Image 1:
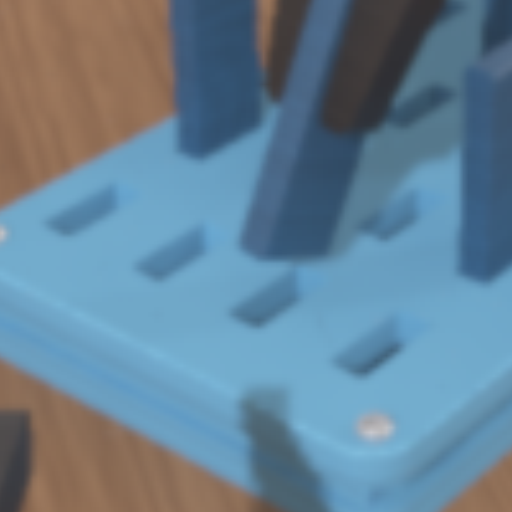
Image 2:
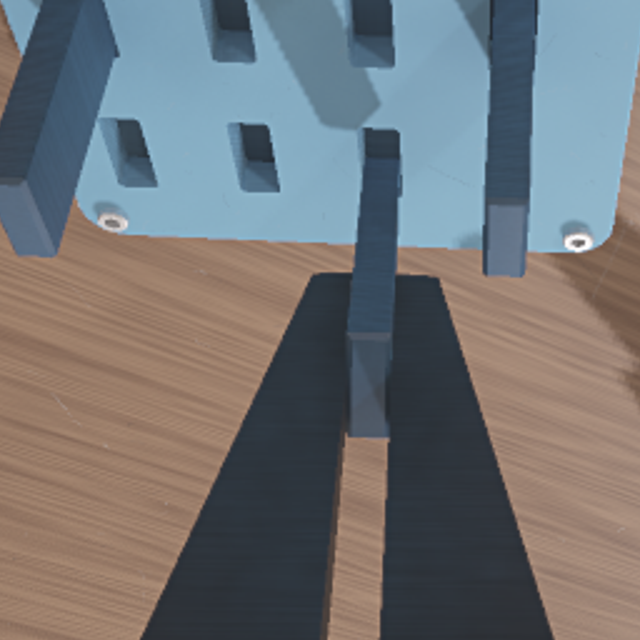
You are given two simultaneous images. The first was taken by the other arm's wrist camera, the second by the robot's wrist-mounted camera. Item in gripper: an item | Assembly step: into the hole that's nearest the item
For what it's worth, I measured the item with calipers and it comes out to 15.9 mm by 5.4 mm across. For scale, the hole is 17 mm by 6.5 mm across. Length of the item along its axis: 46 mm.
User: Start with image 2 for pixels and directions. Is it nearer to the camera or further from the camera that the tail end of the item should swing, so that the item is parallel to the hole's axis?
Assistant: further
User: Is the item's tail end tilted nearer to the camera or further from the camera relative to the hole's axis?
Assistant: nearer
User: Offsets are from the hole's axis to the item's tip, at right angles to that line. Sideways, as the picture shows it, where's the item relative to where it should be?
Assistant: Too far right
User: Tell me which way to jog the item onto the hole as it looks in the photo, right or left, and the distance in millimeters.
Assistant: Left, 0.8 millimeters
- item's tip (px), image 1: [282, 254]
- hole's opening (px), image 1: [278, 295]
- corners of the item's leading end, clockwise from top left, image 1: [238, 250], [302, 245], [324, 257], [260, 262]
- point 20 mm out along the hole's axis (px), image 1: [275, 181]
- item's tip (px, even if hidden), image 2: [381, 203]
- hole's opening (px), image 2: [380, 164]
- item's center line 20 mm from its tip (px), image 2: [376, 273]
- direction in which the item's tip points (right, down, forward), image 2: [-0.02, -0.48, 0.87]
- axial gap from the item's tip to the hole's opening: 7.7 mm
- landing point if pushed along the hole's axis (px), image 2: [385, 163]
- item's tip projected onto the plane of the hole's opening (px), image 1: [283, 296]
